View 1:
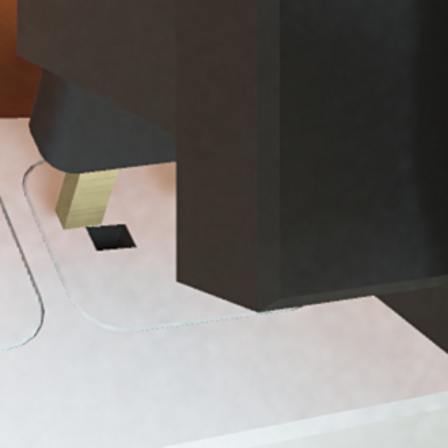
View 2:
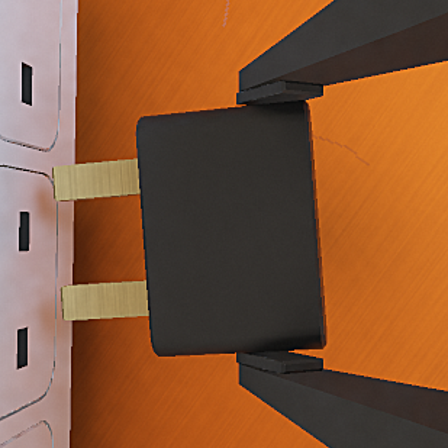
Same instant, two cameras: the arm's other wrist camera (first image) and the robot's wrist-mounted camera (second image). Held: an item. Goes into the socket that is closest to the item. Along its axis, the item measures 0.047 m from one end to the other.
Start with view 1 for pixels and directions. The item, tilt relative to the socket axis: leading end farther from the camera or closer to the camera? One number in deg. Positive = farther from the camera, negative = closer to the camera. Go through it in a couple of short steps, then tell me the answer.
Leading end at (140, 210)
10 mm back along its center line: (156, 166)
If it were straight, that would be at (162, 165)
The difference has a component of 2.4 px closer to the camera
At about 4.09 px/mm, that's 2.4 / 4.09 = 0.6 mm
Its tail end leans asin(0.6 / 10) = 3° that way, so its leading end points farther from the camera
Answer: 3
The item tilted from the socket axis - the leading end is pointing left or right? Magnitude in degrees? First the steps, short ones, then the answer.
Leading end at (140, 210)
10 mm back along its center line: (156, 166)
If it were straight, that would be at (162, 165)
The difference has a component of 4.6 px left
At about 6.56 px/mm, that's 4.6 / 6.56 = 0.7 mm
Its tail end leans asin(0.7 / 10) = 4° that way, so its leading end points right
Answer: 4 degrees right
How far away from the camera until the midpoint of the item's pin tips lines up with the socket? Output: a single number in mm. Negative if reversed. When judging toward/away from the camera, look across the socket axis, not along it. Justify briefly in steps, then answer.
View 1: leading end at (140, 210), socket at (169, 232)
View 2: leading end at (59, 243), socket at (23, 289)
Let g be the gap along the axis, d the offset away from view 1's camera, and s the offset to the right in view 1
s ≈ -5.6 mm
In view 1 it looks 1.0 mm out along the axis: 0.75 g + 0.66 d + 0.01 s = 1.0
In view 2 it looks -8.8 mm across the axis (down is positive): 0.62 d + 0.78 s = -8.8
Solving: g = 7.7 mm, d = -7.1 mm
Answer: 7.1
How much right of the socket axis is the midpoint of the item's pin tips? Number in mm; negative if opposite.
-5.6
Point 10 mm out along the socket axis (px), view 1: (189, 190)
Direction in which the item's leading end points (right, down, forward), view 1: [-0.23, 0.78, 0.59]
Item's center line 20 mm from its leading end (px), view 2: (164, 235)
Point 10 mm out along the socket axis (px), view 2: (74, 291)
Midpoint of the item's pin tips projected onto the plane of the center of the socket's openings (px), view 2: (21, 242)
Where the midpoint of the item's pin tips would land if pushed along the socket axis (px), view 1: (125, 242)
